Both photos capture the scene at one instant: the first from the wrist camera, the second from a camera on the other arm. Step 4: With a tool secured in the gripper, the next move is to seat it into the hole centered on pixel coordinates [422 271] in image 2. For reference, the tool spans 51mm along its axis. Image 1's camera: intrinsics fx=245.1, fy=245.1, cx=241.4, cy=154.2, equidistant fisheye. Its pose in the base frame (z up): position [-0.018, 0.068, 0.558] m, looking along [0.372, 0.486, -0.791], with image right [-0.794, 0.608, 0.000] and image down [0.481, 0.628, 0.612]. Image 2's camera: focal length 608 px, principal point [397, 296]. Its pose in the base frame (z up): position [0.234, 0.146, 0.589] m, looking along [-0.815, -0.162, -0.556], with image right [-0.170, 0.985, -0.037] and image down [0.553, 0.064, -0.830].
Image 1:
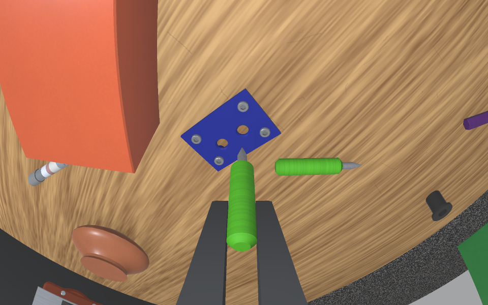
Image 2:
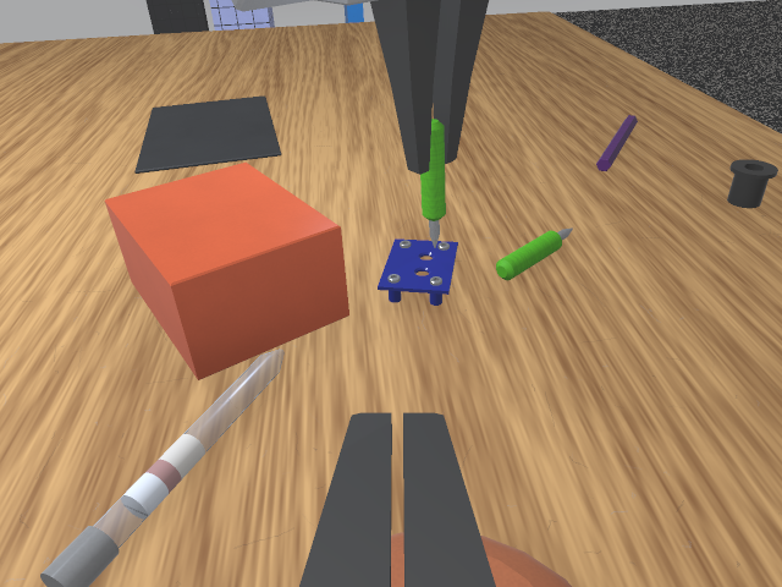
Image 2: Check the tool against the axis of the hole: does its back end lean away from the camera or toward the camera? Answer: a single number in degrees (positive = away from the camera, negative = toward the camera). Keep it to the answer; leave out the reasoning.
1

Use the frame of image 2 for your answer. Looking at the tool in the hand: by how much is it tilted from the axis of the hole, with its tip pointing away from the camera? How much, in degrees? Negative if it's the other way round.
-1

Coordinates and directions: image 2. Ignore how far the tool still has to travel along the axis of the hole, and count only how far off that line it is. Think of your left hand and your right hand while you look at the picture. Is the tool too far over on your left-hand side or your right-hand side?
It's too far over on the right-hand side.

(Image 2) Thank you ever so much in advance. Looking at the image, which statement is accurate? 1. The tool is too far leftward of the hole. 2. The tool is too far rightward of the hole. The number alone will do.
2

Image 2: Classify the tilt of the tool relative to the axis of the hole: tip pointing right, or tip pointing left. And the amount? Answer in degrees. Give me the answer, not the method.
1° right

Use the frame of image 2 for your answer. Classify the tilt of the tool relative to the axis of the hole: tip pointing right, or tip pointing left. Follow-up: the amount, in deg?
1° right

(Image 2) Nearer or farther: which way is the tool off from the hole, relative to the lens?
Farther
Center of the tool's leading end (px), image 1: [242, 148]
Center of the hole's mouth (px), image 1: [222, 144]
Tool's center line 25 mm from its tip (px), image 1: [242, 186]
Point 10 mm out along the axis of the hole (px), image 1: [220, 157]
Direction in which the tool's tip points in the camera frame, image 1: [0.00, -0.59, 0.81]
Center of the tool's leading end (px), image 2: [435, 247]
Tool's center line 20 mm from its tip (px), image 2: [433, 201]
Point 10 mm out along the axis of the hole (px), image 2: [422, 249]
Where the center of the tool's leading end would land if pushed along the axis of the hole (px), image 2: [435, 260]
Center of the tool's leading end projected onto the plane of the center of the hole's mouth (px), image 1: [242, 140]
